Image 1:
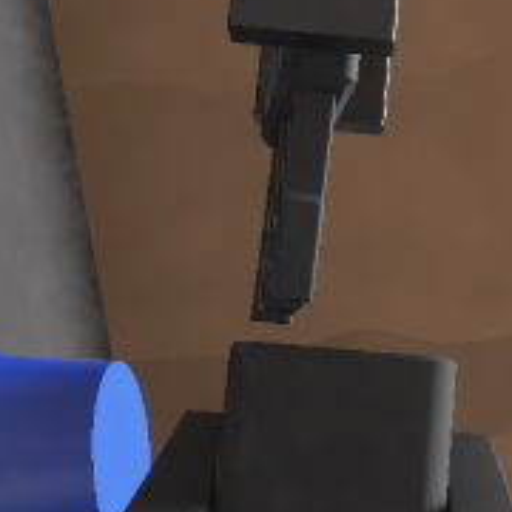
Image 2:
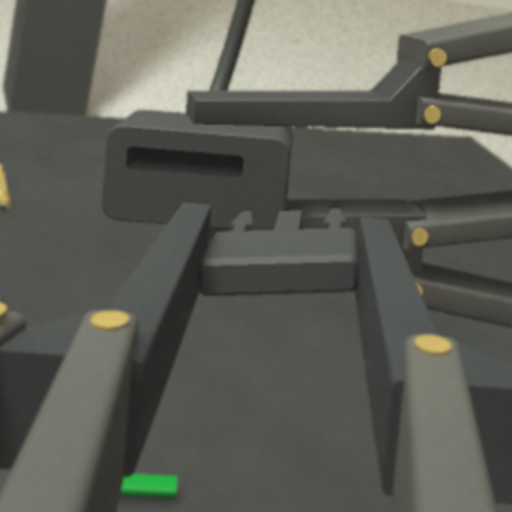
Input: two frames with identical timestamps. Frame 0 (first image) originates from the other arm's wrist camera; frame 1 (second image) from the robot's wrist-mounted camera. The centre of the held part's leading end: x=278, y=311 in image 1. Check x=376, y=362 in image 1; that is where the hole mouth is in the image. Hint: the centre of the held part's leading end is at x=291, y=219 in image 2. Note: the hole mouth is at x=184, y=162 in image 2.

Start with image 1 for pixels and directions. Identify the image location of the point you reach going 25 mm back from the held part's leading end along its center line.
x=309, y=66
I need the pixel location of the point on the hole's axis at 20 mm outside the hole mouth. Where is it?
x=391, y=190
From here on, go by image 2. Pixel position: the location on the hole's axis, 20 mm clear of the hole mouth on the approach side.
x=169, y=185
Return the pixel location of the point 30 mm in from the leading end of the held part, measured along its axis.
x=281, y=263
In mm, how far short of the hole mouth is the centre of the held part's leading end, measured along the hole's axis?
3 mm
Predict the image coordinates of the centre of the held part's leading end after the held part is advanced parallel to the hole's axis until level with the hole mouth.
x=291, y=215
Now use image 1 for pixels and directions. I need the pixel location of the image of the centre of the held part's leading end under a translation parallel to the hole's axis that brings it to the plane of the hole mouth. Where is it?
x=275, y=342
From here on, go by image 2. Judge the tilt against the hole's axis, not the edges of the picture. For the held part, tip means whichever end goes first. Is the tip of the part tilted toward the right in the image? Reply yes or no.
yes
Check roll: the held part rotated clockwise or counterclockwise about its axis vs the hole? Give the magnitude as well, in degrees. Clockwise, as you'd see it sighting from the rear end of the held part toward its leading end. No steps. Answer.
counterclockwise, 7°
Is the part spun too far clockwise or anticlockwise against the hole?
anticlockwise
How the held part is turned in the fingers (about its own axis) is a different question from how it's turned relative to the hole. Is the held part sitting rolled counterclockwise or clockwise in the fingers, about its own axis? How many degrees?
counterclockwise, 7°
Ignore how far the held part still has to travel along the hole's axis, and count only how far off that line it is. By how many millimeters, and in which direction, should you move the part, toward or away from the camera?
4 mm toward the camera
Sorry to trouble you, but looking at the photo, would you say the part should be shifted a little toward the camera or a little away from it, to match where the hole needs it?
toward
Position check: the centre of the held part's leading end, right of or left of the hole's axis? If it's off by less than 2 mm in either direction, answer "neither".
right
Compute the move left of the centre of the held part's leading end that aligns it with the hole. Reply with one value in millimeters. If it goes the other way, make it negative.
27
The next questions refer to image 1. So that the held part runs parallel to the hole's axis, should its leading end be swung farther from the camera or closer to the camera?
farther
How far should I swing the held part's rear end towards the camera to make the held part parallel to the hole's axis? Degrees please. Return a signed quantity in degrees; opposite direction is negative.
2
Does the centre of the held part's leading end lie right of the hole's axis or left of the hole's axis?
left
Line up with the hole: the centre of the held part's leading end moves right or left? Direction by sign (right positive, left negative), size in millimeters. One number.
11
